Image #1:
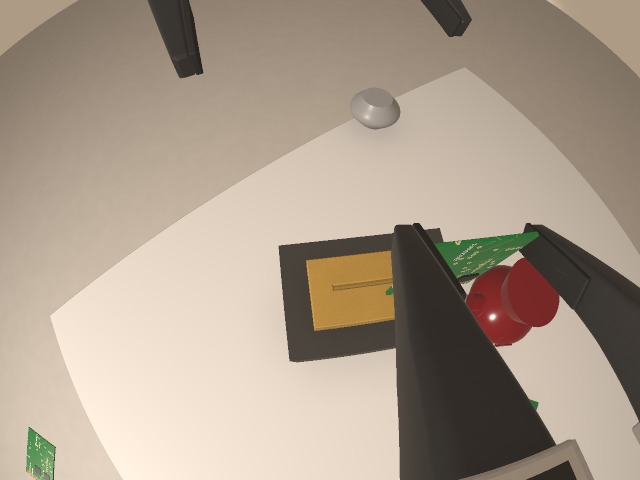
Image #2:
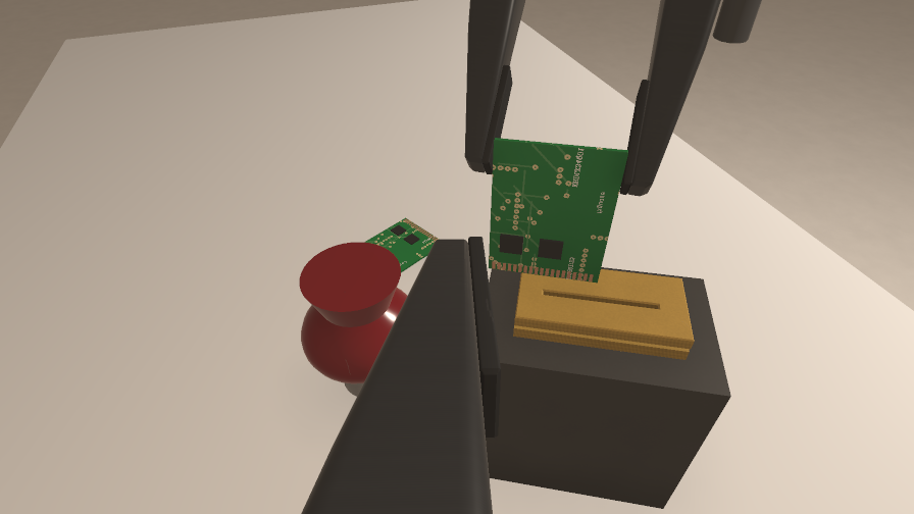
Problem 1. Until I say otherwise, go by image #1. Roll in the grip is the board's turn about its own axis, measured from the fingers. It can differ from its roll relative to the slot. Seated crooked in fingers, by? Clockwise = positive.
-4.6°
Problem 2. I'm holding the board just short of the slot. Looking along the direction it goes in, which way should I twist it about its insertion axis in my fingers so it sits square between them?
Clockwise
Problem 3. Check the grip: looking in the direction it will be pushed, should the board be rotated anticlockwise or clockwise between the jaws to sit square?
It should be rotated clockwise between the jaws.
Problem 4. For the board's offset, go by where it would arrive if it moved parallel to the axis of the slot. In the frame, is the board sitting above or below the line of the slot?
Below
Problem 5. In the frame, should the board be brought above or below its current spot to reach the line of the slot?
Above
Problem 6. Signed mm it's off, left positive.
-22.2 mm
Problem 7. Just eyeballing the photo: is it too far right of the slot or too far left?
It's too far right.
